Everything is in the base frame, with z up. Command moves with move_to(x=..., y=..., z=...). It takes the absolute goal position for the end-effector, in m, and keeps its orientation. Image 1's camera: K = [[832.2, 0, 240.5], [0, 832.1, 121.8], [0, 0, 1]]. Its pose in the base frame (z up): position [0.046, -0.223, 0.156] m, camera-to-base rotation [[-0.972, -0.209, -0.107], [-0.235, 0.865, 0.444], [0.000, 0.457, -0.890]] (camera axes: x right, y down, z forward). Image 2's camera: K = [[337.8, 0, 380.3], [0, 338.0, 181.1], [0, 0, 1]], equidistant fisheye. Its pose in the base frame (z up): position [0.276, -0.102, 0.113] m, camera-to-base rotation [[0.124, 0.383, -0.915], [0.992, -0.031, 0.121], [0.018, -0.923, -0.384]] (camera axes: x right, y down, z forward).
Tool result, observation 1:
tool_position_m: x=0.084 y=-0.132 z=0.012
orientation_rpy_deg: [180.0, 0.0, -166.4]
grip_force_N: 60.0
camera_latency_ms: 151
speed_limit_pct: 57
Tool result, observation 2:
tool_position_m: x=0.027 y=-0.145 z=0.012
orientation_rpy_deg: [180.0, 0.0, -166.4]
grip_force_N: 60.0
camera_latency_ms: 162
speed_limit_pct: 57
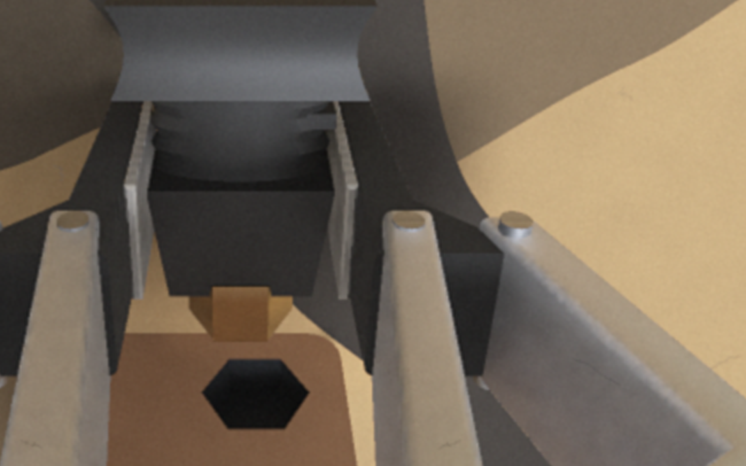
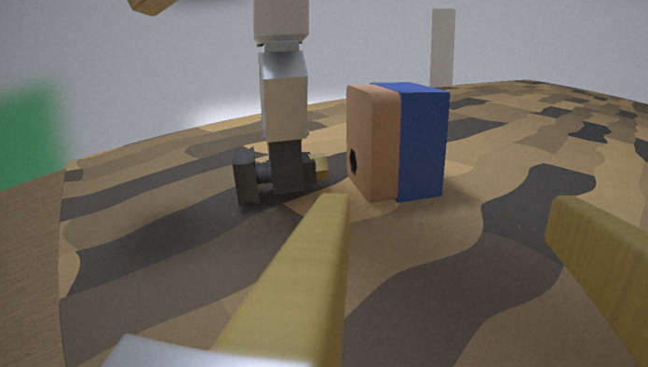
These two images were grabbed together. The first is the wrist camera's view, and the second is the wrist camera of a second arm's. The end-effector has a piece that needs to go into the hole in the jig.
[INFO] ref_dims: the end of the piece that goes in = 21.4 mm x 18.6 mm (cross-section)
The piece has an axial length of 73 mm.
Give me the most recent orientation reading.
[180.0, 0.0, -166.4]
